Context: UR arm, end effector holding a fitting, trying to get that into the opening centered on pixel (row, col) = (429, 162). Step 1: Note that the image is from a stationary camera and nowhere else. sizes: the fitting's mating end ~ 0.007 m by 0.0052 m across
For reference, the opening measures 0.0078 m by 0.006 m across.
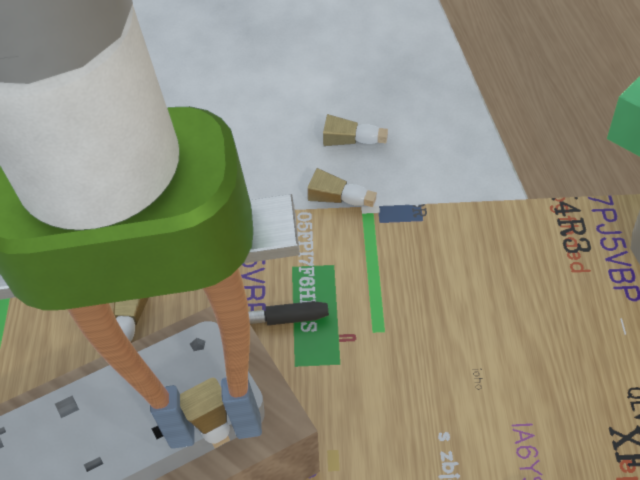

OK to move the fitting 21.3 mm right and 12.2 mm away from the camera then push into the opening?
Not yet. That move goes the wrong way. Tilt the fitting's back end 5° right, pivoting on its leading end. Shift the fitting 21.3 mm left and 12.2 mm away from the camera. Then slide it straight in.
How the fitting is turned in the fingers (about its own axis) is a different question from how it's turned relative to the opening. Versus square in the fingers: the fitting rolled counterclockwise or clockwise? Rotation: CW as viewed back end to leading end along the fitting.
Counterclockwise
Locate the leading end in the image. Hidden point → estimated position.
(219, 439)
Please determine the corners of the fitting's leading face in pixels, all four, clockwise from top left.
(209, 438), (224, 430), (230, 440), (214, 448)
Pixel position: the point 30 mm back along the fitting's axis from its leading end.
(205, 406)
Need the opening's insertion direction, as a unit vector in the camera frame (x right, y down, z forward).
[0.02, 0.62, 0.78]
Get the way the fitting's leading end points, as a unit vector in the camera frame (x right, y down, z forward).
[0.10, 0.58, 0.81]
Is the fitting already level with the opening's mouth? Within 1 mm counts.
Yes
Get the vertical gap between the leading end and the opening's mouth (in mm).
0.5 mm
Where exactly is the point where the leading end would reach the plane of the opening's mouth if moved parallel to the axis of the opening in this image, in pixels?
(220, 440)
